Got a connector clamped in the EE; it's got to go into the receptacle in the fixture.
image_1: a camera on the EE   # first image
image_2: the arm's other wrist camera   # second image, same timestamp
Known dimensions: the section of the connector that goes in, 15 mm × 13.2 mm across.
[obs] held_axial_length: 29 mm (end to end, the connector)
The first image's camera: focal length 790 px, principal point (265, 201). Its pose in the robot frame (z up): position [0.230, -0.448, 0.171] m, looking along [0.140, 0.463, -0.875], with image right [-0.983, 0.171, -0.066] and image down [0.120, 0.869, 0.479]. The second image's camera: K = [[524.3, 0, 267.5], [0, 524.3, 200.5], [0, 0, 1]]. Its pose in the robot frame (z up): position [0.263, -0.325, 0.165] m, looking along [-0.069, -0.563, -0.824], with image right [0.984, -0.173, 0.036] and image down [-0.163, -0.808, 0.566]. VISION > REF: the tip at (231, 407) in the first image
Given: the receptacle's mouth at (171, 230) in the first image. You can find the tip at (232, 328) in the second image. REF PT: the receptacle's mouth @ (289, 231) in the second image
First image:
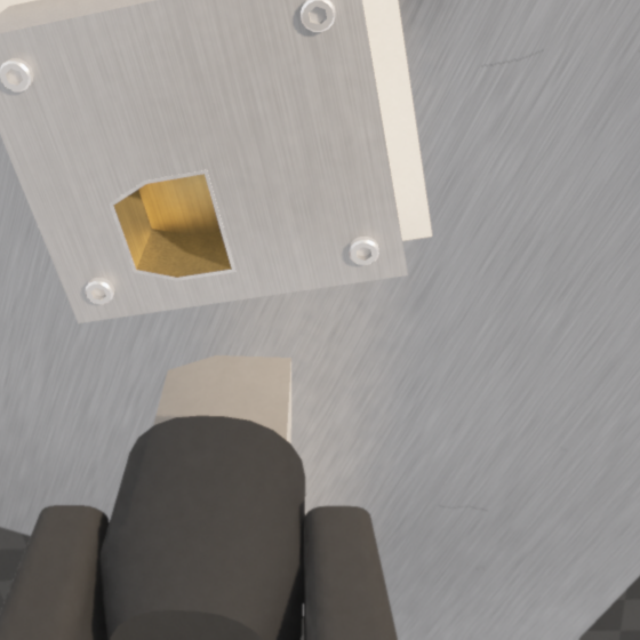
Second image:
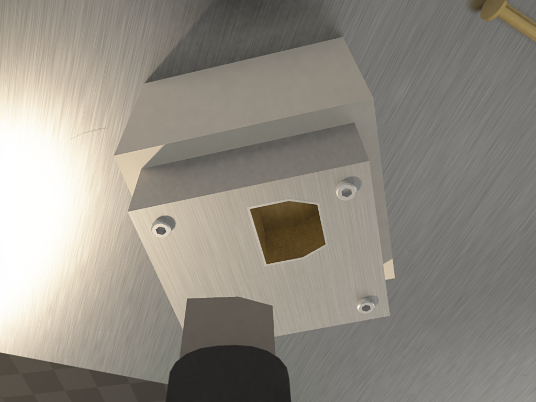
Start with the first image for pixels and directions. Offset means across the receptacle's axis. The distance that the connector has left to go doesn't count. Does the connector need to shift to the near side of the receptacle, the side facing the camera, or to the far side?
near

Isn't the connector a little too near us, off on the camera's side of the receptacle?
No

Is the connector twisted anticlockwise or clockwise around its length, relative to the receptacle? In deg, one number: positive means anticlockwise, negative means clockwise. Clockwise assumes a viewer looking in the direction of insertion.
-11.9

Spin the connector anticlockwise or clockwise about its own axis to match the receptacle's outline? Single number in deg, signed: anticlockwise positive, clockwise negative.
11.9

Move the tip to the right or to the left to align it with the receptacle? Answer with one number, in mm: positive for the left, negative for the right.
12.2

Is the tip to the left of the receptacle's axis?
No
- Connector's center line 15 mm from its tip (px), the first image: (214, 522)
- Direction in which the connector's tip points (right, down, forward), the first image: [0.07, -0.48, 0.88]
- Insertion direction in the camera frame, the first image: [0.07, -0.48, 0.88]
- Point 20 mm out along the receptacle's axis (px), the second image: (297, 297)
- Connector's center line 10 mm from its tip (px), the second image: (231, 381)
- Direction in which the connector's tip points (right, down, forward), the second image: [-0.04, -0.57, 0.82]
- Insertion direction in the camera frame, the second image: [-0.04, -0.57, 0.82]
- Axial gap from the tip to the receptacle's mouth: 30.5 mm
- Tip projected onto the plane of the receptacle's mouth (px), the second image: (235, 217)
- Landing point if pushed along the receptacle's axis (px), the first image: (253, 256)
